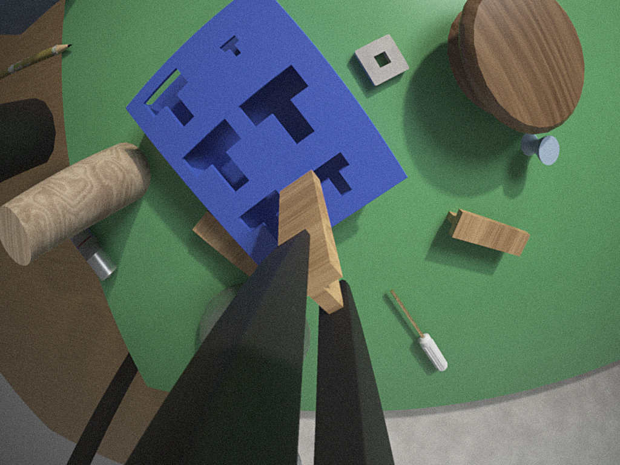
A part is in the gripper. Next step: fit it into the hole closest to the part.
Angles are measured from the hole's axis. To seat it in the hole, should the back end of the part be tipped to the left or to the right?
left

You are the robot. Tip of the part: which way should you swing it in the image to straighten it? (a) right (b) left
a

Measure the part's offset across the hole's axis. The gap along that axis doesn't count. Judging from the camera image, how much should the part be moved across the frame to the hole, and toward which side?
16 mm toward the right

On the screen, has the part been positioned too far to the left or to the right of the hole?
It has been positioned too far to the left.

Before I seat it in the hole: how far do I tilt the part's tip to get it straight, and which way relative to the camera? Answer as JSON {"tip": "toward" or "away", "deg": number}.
{"tip": "away", "deg": 9}

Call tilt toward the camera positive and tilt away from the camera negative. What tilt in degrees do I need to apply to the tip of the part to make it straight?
-9°

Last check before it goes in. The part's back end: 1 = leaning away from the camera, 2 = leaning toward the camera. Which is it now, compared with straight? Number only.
1

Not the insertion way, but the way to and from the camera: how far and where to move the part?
4 mm closer to the camera

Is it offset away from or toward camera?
Away
